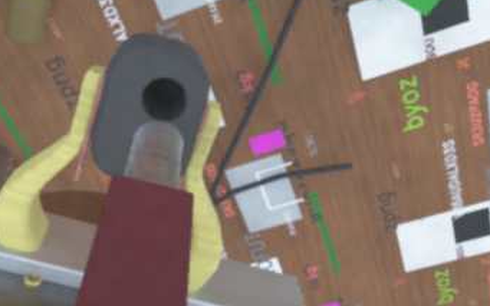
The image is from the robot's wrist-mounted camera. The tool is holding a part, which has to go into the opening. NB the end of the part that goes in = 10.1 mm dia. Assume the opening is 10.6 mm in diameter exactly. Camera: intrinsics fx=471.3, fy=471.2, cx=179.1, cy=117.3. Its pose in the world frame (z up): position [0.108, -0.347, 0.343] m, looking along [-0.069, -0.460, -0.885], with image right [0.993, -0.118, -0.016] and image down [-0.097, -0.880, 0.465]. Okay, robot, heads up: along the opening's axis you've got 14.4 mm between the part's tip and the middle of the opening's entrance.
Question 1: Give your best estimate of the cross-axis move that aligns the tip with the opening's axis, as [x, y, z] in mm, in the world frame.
[1.6, 4.3, -0.8]
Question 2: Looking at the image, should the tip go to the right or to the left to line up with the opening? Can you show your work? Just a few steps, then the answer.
Tip at (158, 140), opening at (164, 100)
Gap along the axis ≈ 14.4 mm
Pushed straight in, it lands at (159, 118)
Its miss has a component of 4.1 px to the left
Scale that way ≈ 4.26 px/mm
Offset = 4.1 / 4.26 = 1.0 mm
So: right
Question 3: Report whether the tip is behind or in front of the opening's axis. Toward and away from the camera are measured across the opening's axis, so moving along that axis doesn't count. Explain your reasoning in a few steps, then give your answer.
Tip at (158, 140), opening at (164, 100)
Gap along the axis ≈ 14.4 mm
Pushed straight in, it lands at (159, 118)
Its miss has a component of 18.7 px away from the viewer
Scale that way ≈ 4.07 px/mm
Offset = 18.7 / 4.07 = 4.6 mm
So: behind
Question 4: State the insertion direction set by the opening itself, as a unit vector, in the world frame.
[-0.06, -0.17, -0.98]
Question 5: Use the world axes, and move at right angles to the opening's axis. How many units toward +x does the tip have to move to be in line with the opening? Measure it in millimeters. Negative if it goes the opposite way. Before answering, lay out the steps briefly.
Move to the right ≈ 1.0 mm, along [0.99, -0.16, -0.04]
Move away from the viewer ≈ -4.6 mm, along [-0.15, -0.97, 0.17]
x: 1.0 × 0.99 + -4.6 × -0.15 = 1.7 mm
So: 1.7
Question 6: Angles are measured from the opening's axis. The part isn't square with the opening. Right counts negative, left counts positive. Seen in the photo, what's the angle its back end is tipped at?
5°
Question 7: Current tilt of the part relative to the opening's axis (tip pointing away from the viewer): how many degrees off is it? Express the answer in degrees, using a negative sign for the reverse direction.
-16
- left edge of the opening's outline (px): (141, 99)
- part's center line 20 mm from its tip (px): (146, 209)
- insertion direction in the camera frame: [-0.03, -0.31, 0.95]
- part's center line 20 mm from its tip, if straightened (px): (157, 182)
